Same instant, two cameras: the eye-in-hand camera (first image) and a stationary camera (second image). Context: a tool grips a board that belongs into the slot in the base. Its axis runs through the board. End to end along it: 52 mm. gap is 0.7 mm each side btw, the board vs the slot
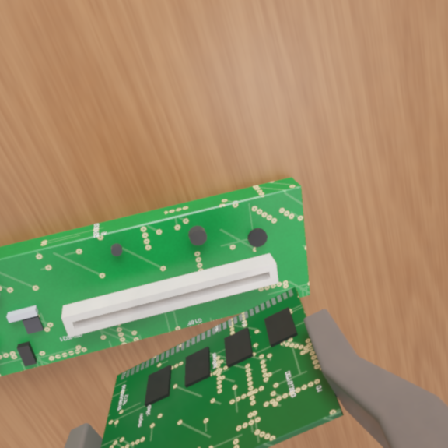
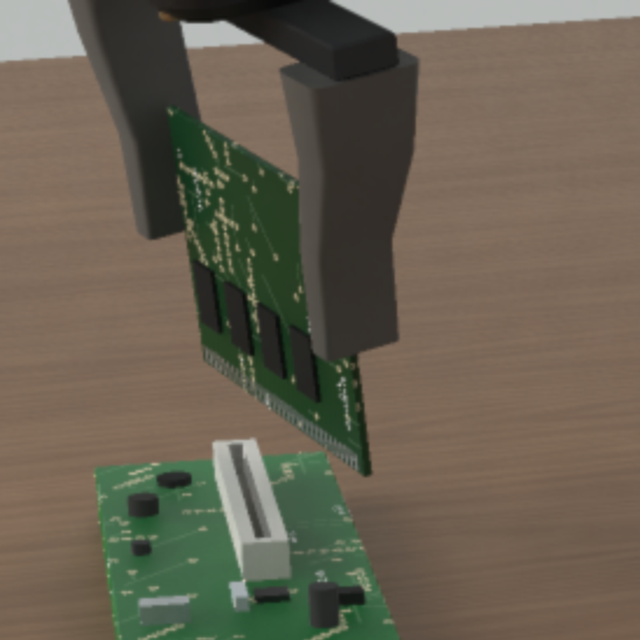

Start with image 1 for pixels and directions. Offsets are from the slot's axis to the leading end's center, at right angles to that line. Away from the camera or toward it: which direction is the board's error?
Away from the camera.
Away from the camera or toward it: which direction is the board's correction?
Toward the camera.
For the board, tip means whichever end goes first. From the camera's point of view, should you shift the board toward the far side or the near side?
The near side
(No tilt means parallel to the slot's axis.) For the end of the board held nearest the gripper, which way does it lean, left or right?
left
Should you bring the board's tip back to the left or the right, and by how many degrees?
The left, 9.6°
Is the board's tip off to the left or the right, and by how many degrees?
The right, 9.6°
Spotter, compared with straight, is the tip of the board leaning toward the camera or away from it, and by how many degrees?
Away from the camera, 5.0°
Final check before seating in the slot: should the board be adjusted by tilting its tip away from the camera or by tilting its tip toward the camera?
It should be adjusted by tilting its tip 5.0° toward the camera.
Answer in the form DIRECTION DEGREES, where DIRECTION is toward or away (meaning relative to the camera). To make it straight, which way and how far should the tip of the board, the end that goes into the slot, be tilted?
toward 5.0
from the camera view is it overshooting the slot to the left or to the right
to the right
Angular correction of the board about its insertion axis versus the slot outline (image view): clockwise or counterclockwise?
clockwise
